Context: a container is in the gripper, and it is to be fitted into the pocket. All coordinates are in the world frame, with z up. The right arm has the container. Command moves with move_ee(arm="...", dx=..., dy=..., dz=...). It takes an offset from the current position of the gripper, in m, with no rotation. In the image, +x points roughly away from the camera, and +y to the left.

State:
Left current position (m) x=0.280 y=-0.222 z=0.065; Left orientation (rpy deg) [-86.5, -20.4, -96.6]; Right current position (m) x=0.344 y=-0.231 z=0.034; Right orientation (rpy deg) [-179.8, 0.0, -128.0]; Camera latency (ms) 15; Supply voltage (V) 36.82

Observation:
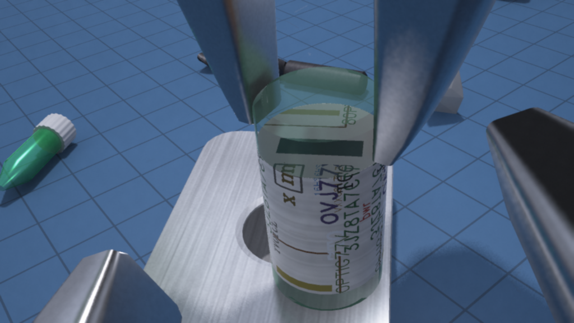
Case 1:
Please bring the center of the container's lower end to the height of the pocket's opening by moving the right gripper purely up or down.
move_ee(arm="right", dx=0.000, dy=0.000, dz=-0.001)
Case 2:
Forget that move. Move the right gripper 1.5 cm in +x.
move_ee(arm="right", dx=0.015, dy=0.000, dz=0.000)
